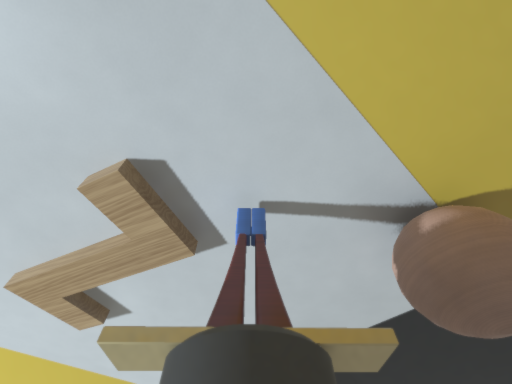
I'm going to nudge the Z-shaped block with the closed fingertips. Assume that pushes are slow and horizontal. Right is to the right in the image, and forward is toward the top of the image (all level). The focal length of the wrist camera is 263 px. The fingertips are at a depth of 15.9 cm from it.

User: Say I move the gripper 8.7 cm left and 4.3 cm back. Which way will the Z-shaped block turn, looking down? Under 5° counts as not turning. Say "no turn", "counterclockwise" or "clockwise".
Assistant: no turn

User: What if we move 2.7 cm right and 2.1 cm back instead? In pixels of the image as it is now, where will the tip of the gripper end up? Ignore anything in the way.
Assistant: (293, 238)

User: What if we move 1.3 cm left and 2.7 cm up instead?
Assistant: (225, 248)

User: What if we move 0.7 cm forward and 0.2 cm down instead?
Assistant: (251, 203)
